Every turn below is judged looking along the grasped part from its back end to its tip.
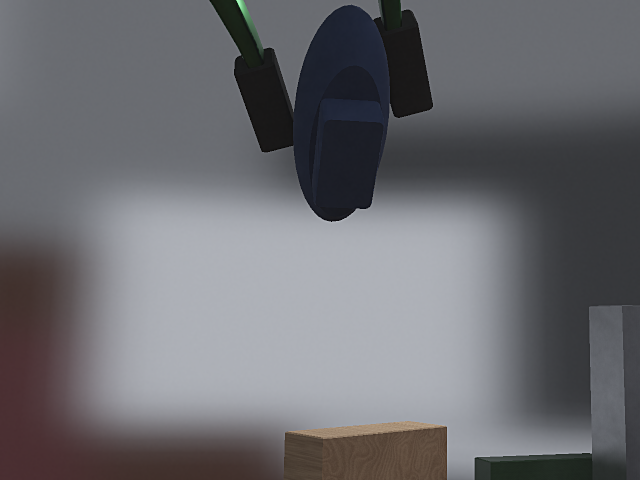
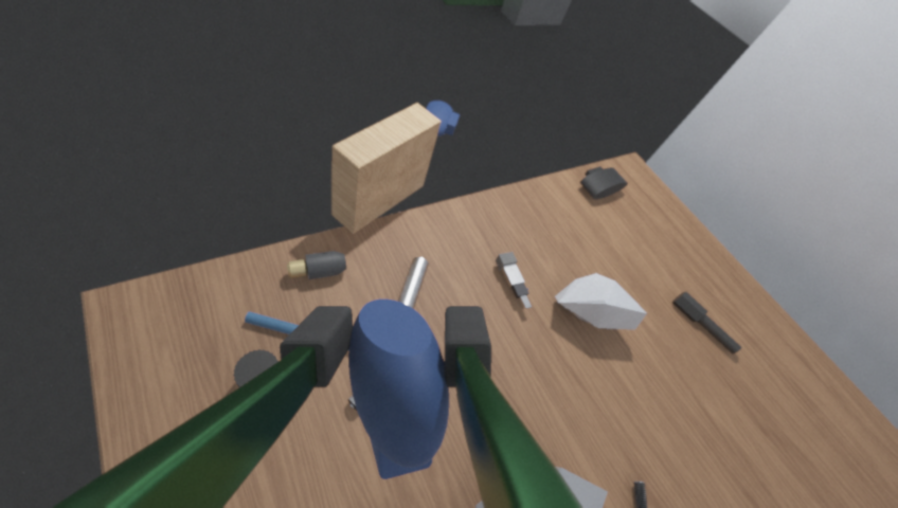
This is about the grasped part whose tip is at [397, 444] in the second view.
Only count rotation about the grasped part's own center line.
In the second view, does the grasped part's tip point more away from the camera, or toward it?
away
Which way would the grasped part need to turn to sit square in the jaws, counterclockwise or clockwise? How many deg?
20° clockwise
